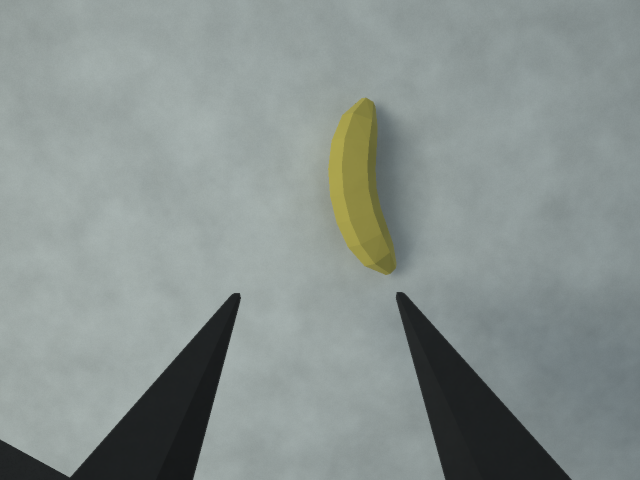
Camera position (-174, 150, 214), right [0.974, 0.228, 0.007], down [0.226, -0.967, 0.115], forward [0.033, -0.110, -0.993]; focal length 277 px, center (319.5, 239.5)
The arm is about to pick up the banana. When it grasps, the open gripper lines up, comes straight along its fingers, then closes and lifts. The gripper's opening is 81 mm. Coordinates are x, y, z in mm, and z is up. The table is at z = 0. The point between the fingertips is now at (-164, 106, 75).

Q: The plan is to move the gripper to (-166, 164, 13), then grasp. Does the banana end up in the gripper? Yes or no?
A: Yes

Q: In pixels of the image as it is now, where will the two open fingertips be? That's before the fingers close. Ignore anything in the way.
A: (277, 191) and (389, 191)

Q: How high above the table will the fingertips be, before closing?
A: 13 mm
